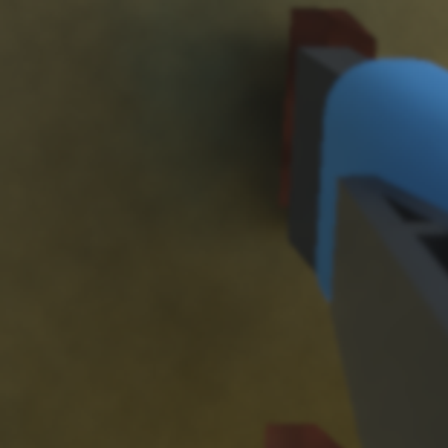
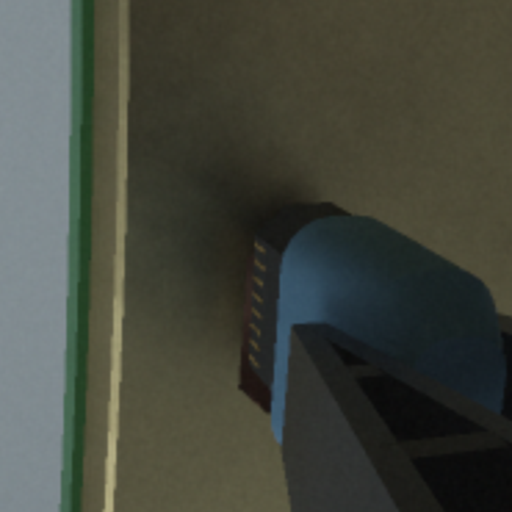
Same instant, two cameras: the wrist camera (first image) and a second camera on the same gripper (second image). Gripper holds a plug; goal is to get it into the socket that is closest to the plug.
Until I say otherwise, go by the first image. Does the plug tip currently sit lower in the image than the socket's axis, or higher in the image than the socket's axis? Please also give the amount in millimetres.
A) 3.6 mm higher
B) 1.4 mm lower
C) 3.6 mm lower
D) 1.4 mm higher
C
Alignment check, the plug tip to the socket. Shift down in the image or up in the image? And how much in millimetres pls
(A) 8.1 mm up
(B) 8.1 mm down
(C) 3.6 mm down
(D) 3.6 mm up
D
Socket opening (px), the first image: (328, 108)
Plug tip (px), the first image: (332, 144)
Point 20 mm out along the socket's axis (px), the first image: (403, 164)
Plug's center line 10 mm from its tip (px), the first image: (367, 173)
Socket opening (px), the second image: (282, 322)
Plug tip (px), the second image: (288, 297)
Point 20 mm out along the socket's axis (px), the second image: (343, 382)
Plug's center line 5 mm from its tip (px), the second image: (303, 310)
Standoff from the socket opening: 1.7 mm
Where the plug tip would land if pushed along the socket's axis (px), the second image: (283, 293)
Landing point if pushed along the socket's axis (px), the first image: (327, 139)
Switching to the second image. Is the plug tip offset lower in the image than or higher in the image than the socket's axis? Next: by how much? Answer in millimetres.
Higher, 3.6 mm
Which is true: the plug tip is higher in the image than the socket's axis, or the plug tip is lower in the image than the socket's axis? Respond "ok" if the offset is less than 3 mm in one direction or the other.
Higher
